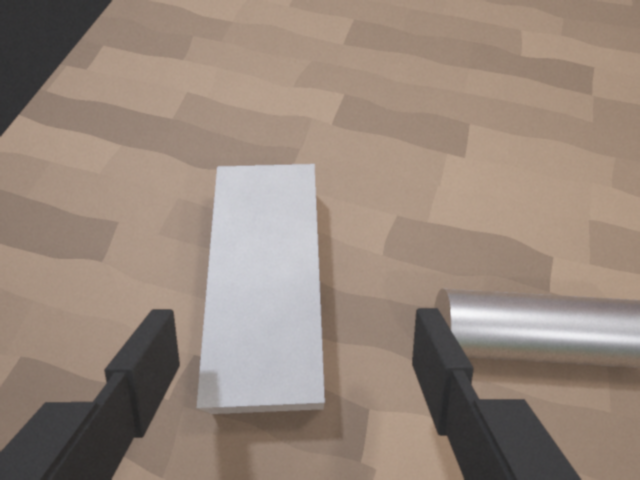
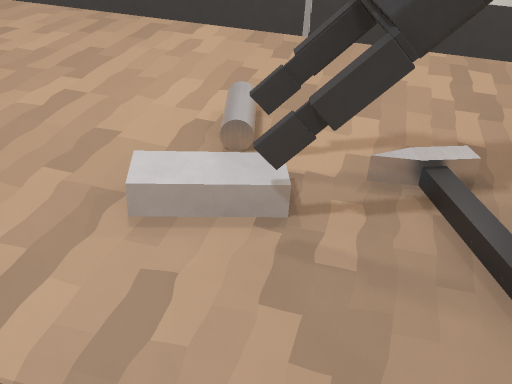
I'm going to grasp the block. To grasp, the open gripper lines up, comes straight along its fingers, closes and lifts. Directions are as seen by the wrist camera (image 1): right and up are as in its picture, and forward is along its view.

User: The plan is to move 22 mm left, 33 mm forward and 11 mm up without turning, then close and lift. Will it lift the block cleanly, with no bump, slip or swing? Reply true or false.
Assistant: true

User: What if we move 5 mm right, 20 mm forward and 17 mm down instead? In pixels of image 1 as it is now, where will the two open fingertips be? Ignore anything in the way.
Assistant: (202, 366) and (413, 365)

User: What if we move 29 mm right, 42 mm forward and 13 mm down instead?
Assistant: (264, 344) and (453, 343)
